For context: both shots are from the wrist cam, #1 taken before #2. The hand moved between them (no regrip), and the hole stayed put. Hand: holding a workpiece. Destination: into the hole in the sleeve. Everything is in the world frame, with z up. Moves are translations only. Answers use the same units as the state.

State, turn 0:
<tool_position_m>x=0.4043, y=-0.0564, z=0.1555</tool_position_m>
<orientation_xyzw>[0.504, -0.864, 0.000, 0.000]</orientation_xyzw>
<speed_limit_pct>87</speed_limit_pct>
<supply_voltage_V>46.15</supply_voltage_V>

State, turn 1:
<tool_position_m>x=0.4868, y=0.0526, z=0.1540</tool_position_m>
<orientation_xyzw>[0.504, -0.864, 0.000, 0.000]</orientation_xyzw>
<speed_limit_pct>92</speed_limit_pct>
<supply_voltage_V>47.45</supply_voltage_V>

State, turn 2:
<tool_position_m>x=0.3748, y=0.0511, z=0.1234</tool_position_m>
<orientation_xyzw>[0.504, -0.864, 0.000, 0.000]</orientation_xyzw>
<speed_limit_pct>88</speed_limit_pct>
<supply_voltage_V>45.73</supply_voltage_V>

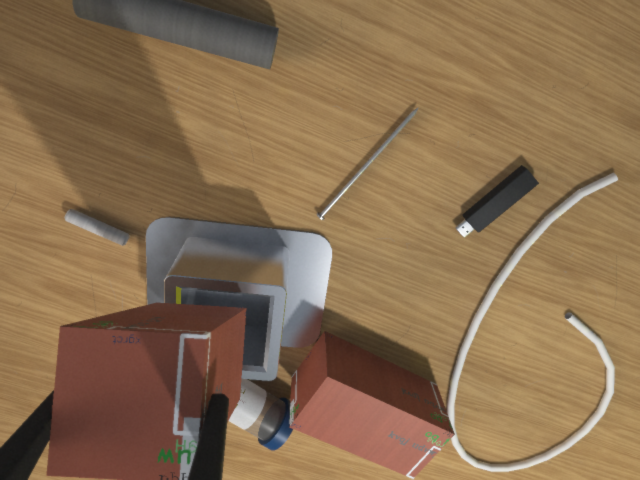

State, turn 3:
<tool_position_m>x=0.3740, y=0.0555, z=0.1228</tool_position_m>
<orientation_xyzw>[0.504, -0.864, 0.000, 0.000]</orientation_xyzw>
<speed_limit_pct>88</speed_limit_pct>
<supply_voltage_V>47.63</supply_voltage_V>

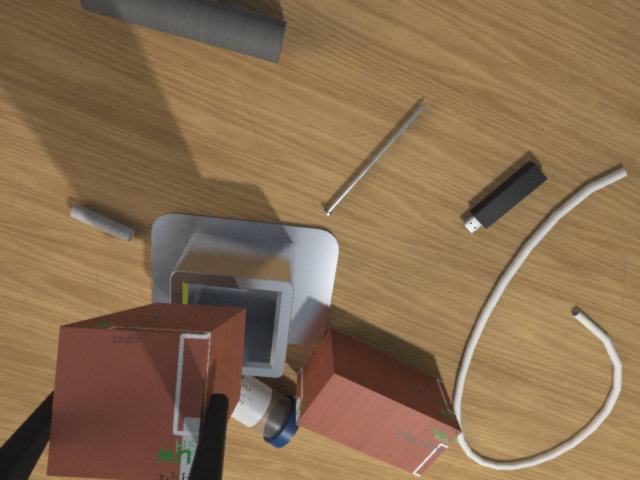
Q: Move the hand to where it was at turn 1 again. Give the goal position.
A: x=0.4868, y=0.0526, z=0.1540
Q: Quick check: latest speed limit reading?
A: 88%
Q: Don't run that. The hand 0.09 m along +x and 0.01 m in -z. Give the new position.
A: x=0.4640, y=0.0555, z=0.1128
